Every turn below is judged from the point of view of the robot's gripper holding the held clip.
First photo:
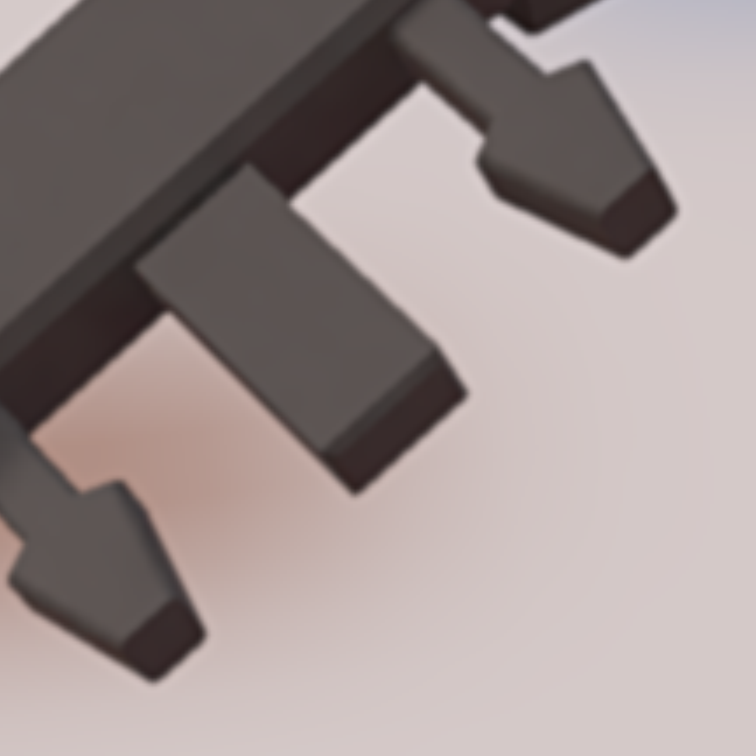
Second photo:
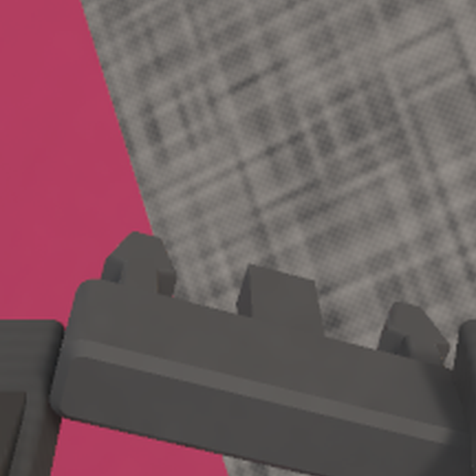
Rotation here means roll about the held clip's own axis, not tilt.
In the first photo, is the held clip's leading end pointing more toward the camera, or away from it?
toward

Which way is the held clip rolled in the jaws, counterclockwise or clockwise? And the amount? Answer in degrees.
clockwise, 17 degrees

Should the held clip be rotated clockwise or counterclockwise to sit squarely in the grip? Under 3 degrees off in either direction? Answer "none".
counterclockwise
